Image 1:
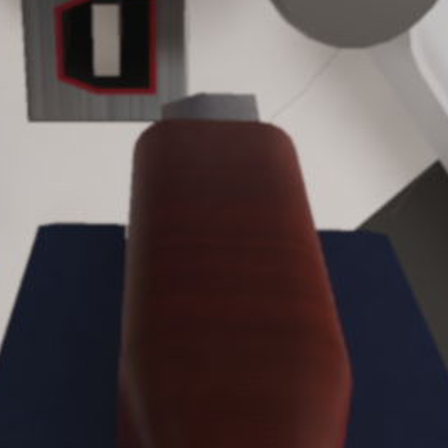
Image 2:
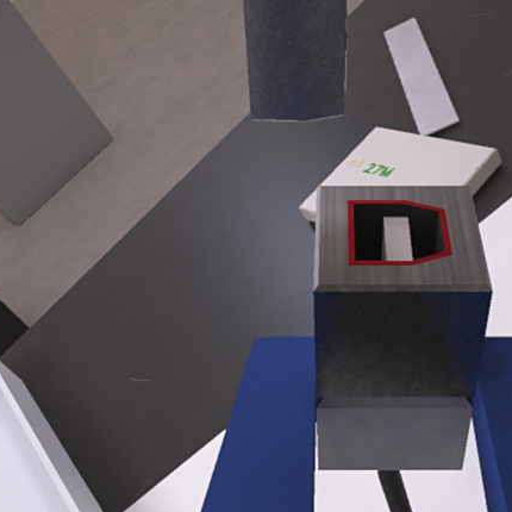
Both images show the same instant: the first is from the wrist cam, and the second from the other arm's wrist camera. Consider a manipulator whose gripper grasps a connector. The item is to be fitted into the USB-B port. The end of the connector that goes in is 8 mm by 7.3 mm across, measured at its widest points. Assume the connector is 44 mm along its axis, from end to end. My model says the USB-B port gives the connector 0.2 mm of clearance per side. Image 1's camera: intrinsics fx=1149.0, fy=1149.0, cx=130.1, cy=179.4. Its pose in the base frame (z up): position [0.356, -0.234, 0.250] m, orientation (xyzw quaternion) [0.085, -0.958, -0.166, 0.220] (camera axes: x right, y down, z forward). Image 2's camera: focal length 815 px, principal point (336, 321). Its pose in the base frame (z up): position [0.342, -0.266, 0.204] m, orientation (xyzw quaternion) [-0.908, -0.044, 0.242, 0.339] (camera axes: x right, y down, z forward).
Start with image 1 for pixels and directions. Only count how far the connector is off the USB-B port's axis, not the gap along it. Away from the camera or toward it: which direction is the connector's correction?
Toward the camera.
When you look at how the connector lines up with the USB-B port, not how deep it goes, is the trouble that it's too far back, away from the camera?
Yes
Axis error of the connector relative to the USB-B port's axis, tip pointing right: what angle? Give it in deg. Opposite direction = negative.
1
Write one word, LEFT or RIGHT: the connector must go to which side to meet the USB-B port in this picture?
LEFT
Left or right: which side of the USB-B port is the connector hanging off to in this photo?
right
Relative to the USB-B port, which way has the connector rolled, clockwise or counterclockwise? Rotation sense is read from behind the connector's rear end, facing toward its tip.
Clockwise
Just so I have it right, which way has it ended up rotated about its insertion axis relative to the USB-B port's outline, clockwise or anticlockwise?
Clockwise
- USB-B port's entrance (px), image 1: (105, 43)
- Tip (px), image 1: (205, 138)
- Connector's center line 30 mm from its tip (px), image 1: (222, 354)
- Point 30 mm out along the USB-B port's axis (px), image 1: (88, 202)
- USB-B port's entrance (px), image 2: (398, 231)
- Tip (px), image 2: (300, 99)
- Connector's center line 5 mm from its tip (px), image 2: (299, 40)
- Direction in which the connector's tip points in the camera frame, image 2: [-0.01, 0.73, 0.68]
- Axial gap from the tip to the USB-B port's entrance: 10 mm
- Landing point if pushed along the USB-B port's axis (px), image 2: (304, 202)
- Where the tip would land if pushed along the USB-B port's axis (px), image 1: (201, 91)
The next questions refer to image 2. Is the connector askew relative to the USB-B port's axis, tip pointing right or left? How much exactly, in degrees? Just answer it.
Left, 1°
